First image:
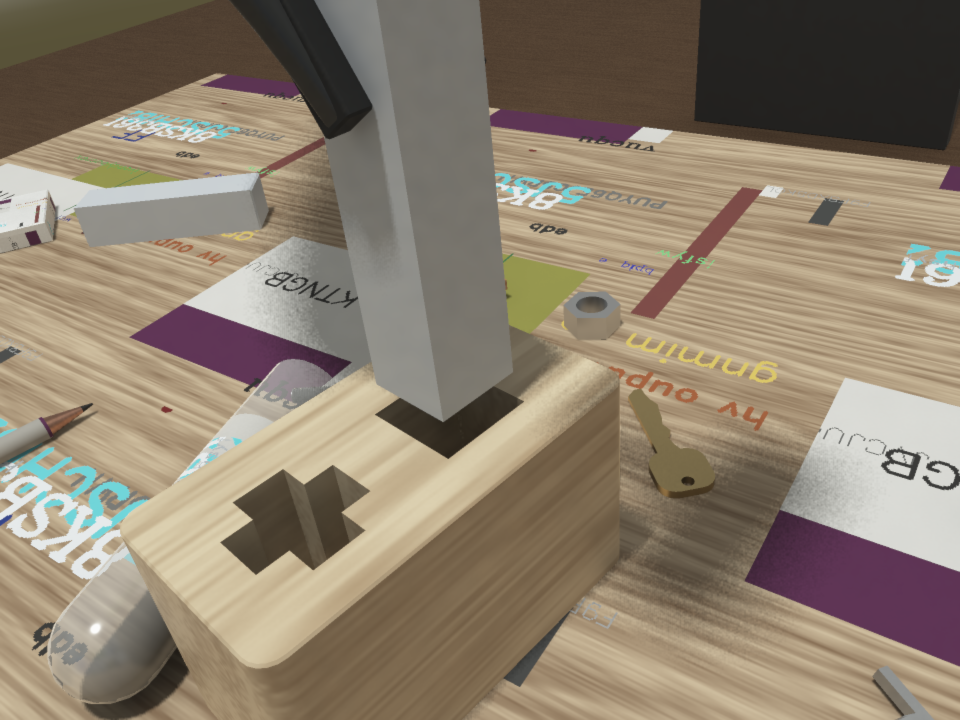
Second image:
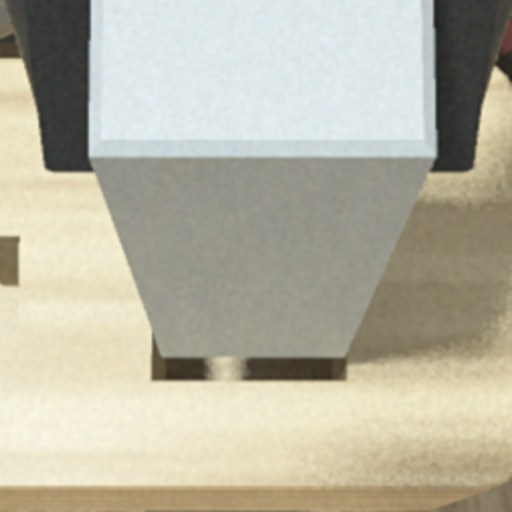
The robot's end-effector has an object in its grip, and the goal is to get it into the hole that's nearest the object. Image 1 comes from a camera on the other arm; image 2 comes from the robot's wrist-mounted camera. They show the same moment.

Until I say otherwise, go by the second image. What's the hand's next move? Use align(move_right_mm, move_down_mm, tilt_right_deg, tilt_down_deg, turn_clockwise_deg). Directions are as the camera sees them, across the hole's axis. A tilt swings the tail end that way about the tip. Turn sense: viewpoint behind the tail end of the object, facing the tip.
align(-0.5, 0.6, 0, 0, 0)
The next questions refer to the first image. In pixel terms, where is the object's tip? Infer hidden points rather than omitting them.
[444, 381]
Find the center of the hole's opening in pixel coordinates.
[449, 408]
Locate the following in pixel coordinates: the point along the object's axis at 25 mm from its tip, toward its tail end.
[430, 288]
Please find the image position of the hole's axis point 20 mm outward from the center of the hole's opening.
[438, 338]
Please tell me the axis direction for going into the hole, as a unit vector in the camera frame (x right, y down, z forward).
[0.10, 0.81, 0.58]
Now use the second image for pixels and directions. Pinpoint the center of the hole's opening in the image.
[249, 285]
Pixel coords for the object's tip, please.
[253, 269]
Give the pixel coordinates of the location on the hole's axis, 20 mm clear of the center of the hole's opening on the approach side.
[249, 253]
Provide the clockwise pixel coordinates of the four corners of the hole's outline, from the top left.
[152, 190], [345, 190], [347, 381], [150, 381]
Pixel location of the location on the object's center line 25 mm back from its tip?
[254, 223]
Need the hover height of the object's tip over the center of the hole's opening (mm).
7.4
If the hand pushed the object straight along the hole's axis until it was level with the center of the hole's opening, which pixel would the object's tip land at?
[252, 280]
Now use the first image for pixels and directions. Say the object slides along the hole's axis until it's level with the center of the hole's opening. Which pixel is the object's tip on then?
[448, 406]
